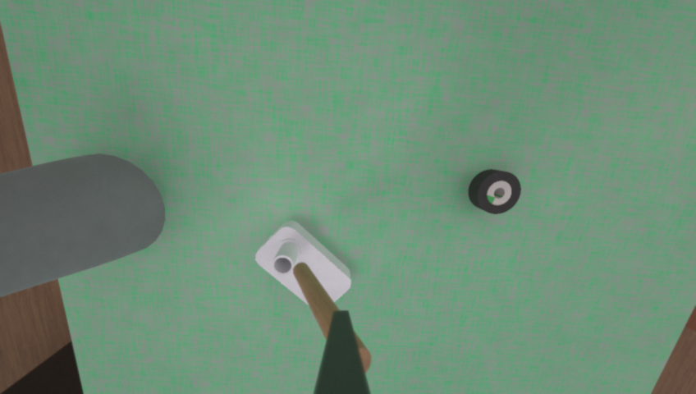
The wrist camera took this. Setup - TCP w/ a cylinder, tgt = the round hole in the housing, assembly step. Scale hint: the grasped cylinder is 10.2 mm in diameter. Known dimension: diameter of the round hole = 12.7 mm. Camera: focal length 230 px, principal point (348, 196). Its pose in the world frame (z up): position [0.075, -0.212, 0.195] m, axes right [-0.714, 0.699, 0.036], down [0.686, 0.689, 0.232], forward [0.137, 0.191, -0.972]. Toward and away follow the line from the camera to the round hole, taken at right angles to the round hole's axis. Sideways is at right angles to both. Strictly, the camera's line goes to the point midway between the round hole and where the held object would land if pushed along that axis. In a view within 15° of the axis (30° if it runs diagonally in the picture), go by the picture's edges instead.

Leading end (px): (300, 270)
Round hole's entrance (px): (282, 265)
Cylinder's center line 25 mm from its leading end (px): (310, 286)
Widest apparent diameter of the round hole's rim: 18 px
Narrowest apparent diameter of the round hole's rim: 15 px
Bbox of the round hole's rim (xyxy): [274, 257, 291, 273]
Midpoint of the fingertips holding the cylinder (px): (341, 326)
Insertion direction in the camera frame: [-0.04, -0.23, 0.97]
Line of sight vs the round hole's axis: 32.4°
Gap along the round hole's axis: 20.4 mm
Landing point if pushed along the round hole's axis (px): (305, 254)
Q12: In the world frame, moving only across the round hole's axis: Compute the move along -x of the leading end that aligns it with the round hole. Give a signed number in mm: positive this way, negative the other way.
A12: -17.7
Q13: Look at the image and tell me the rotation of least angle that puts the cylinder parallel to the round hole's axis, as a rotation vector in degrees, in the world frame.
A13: [9, 22, 0]
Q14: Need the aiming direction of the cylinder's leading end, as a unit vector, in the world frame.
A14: [0.37, -0.16, -0.92]
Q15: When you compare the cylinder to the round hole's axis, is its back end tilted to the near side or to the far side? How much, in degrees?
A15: 16.5° to the near side
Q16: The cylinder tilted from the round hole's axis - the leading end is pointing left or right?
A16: Left
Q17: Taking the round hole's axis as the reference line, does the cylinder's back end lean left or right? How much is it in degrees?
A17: 16.8° right
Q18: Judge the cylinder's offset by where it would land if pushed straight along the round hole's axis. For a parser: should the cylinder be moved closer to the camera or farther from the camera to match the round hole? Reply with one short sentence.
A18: It should be moved farther from the camera.
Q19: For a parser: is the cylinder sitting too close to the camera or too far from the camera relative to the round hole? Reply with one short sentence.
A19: It is too close to the camera.
